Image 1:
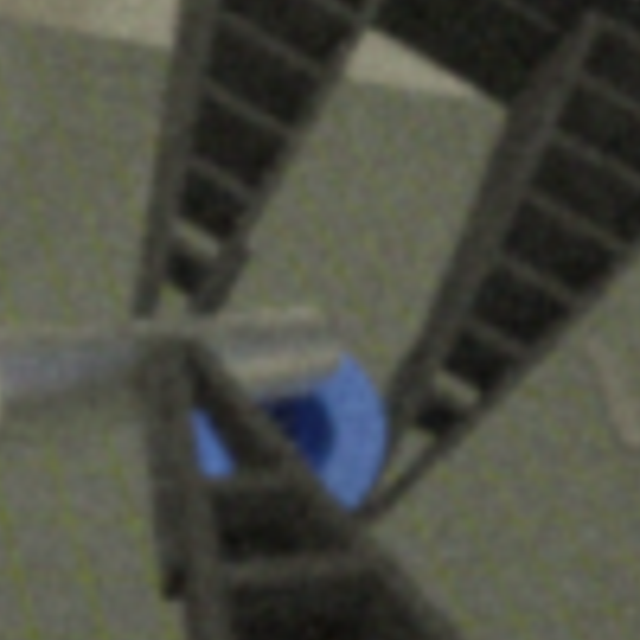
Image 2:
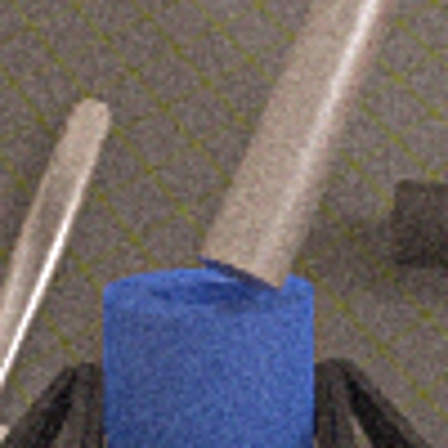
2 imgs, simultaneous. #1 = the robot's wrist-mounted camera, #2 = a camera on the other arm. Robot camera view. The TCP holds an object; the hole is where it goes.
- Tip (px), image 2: (238, 275)
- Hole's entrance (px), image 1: (278, 435)
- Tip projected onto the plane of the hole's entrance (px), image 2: (239, 309)
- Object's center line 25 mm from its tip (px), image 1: (197, 365)
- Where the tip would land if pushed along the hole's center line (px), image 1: (297, 350)
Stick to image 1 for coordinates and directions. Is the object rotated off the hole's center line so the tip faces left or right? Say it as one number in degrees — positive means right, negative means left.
32
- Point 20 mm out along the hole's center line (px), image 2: (204, 114)
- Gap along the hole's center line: 3.8 mm
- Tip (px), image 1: (302, 349)
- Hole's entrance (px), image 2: (207, 290)
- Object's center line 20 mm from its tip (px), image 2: (311, 107)
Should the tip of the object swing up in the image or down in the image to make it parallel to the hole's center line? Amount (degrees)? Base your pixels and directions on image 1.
Down, 3 degrees
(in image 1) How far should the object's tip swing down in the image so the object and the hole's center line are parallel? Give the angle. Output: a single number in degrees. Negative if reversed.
3
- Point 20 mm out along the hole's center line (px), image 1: (306, 444)
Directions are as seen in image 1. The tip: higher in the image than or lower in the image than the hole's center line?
Higher
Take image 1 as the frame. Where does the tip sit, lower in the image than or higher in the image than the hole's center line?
Higher
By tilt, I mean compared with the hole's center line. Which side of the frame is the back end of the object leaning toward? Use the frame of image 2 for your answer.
Right
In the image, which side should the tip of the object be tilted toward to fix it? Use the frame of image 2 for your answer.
Right
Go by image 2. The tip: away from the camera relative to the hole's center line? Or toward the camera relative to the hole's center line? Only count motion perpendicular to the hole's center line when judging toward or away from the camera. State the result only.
Toward
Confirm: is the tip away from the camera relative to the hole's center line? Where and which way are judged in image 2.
No
